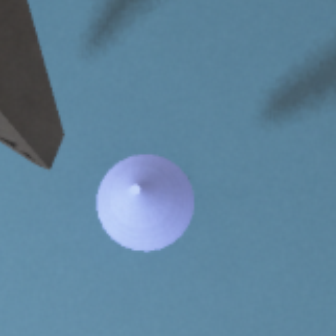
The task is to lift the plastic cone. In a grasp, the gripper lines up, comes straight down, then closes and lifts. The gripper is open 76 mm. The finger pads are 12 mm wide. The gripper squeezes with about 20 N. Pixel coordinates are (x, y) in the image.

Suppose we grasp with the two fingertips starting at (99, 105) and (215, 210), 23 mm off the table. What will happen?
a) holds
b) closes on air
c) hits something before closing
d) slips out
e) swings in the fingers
b
